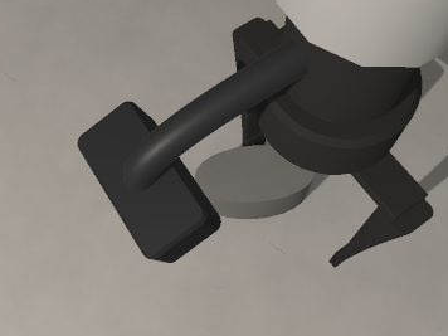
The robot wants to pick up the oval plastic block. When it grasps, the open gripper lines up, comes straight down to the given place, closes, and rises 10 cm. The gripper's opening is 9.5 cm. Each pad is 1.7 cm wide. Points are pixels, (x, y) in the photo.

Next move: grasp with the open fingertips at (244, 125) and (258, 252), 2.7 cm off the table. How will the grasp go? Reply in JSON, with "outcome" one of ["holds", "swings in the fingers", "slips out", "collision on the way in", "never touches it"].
{"outcome": "holds"}
